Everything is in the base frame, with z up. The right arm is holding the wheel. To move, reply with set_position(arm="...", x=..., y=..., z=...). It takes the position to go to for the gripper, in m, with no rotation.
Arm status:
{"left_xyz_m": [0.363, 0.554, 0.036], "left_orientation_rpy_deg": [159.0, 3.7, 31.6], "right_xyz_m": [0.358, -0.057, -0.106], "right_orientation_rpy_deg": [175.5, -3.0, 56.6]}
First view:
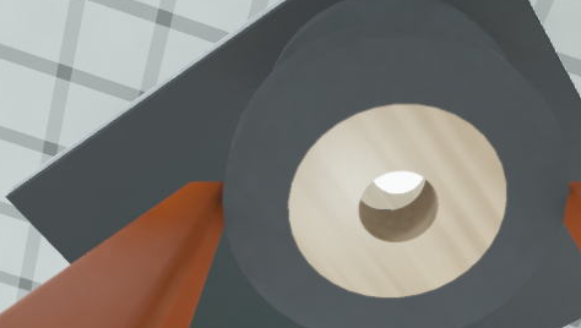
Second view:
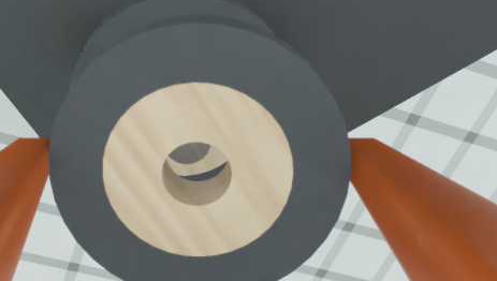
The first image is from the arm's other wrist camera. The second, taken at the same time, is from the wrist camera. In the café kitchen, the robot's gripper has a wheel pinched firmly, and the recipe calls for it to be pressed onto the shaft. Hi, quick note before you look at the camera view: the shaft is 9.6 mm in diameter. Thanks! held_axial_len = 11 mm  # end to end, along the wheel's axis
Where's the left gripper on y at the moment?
0.554 m
